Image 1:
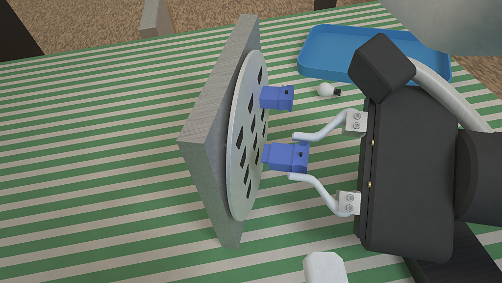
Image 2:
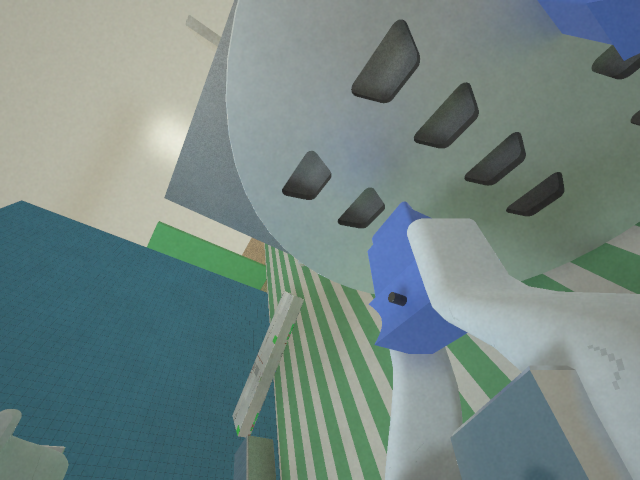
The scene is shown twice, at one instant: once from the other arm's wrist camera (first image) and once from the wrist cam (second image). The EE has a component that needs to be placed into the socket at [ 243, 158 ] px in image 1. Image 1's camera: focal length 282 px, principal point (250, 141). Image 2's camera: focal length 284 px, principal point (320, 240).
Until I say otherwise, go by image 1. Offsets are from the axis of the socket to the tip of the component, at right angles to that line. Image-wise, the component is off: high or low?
High

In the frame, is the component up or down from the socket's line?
It's up from the line in the frame.

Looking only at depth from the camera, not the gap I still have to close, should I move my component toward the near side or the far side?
Toward the near side.
